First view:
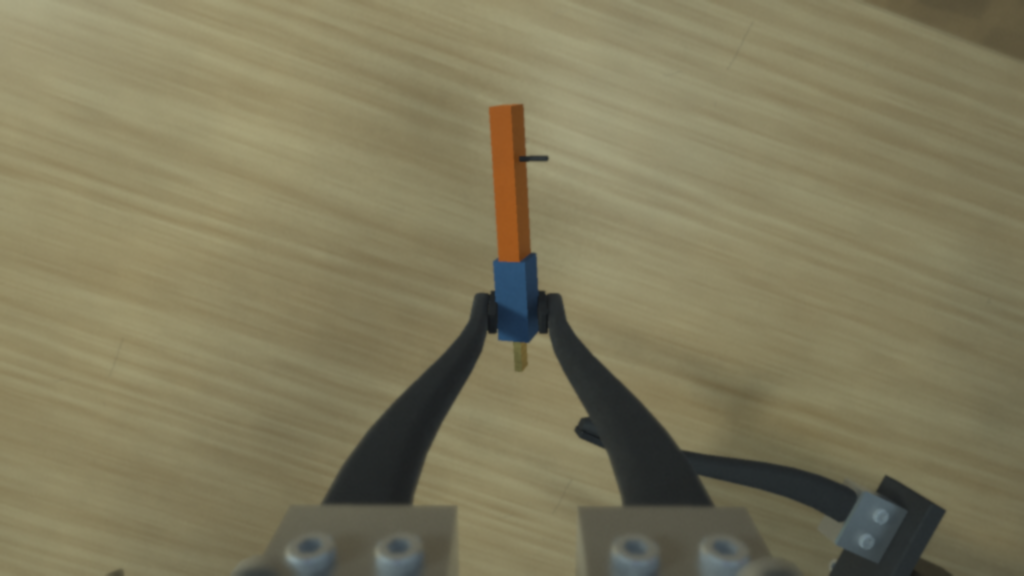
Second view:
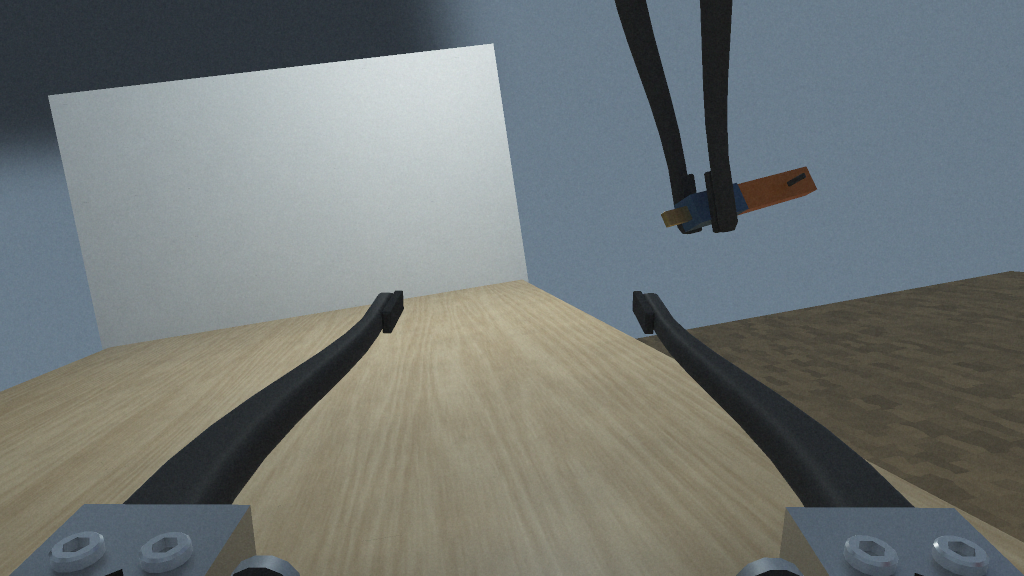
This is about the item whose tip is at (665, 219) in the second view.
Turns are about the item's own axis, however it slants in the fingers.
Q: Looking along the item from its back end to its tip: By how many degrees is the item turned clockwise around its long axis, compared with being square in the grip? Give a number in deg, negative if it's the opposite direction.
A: 19
